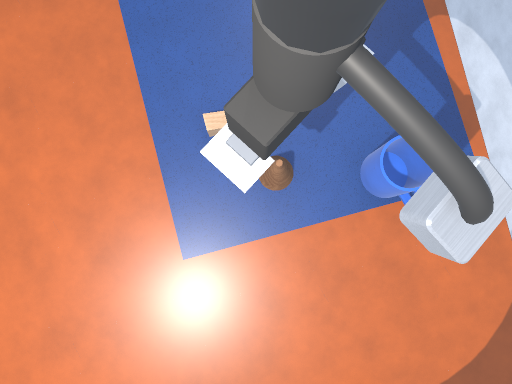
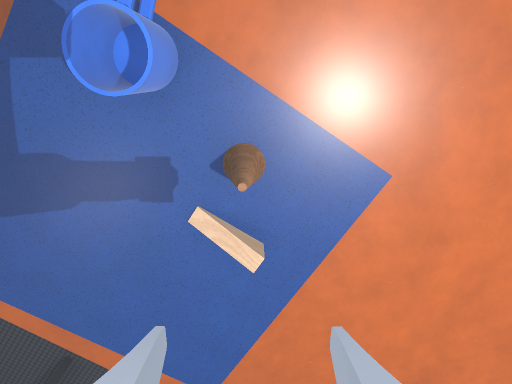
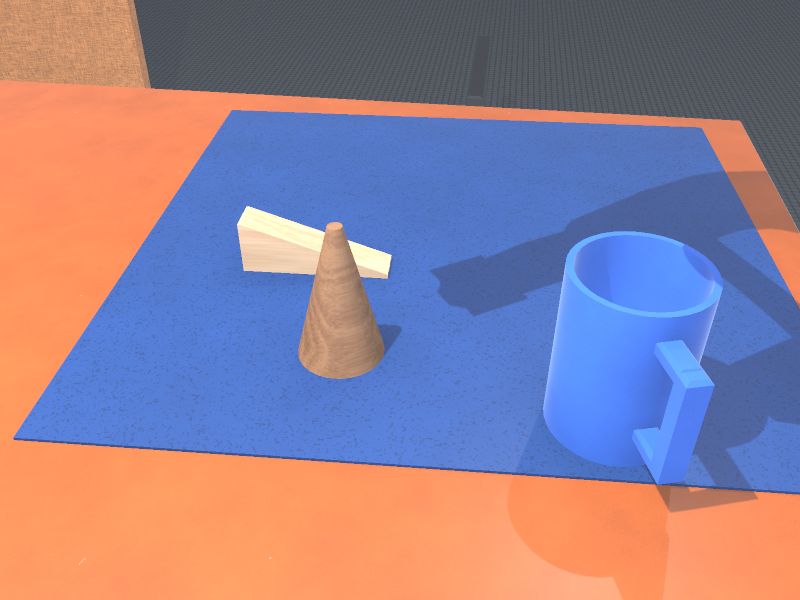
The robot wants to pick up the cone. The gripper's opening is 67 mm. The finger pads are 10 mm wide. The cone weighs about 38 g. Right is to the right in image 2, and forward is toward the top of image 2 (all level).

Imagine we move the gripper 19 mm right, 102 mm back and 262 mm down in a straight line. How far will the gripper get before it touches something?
About 249 mm
